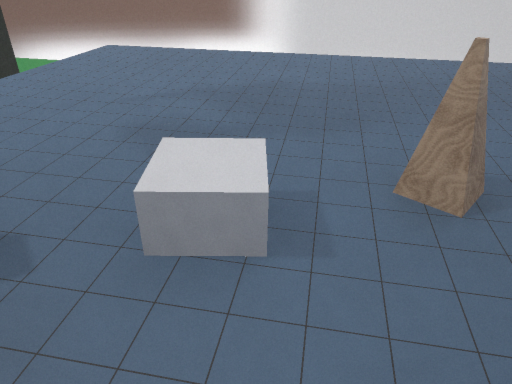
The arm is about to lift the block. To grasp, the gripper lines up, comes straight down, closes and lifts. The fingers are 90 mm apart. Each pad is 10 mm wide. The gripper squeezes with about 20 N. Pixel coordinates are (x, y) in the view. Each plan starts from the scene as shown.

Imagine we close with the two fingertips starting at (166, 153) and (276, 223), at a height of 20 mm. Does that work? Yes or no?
Yes

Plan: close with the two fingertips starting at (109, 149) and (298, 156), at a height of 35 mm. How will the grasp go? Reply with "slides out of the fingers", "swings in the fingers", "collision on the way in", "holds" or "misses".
misses

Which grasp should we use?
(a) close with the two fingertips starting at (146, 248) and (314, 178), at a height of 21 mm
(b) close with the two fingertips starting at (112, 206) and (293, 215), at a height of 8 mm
(b)

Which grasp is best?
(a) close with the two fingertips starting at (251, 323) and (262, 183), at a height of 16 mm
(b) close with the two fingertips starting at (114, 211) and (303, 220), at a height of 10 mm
(b)

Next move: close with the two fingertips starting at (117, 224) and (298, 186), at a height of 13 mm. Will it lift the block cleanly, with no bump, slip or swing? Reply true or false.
true

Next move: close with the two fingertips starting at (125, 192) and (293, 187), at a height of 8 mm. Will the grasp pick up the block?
Yes.

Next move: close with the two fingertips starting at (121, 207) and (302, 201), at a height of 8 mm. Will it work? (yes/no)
yes
